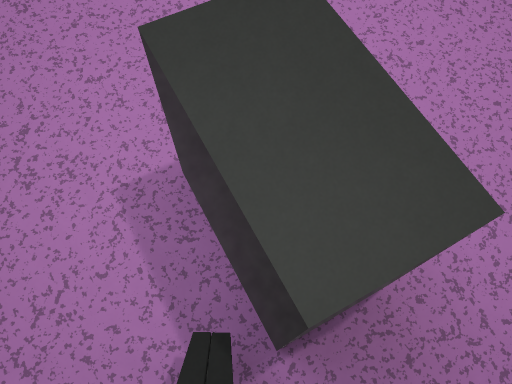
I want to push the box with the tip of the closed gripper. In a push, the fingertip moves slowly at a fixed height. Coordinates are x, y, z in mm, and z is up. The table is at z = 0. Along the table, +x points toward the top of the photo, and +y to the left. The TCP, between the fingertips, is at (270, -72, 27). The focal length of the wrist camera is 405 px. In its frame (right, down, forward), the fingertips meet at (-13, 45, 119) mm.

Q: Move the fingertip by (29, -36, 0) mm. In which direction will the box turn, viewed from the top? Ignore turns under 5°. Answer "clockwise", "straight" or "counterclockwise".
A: counterclockwise

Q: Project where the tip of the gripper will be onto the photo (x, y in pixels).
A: (326, 248)
